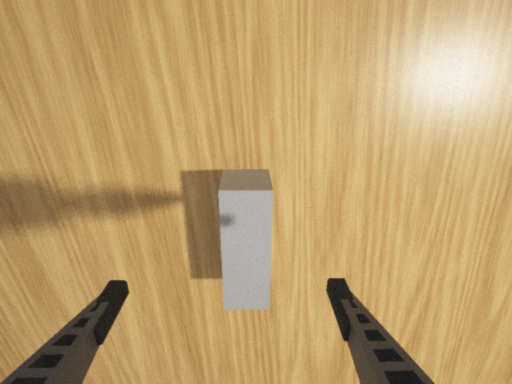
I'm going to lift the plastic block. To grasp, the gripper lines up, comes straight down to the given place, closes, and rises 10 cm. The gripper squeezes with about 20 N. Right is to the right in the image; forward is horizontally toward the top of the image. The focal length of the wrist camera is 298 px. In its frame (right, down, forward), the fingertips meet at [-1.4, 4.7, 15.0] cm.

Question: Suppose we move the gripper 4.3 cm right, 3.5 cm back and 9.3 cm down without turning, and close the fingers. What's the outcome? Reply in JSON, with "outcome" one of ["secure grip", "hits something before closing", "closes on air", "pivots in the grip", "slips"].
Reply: {"outcome": "hits something before closing"}

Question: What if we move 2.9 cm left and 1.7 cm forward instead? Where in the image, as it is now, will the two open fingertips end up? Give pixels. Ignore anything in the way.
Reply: [59, 258] and [269, 256]
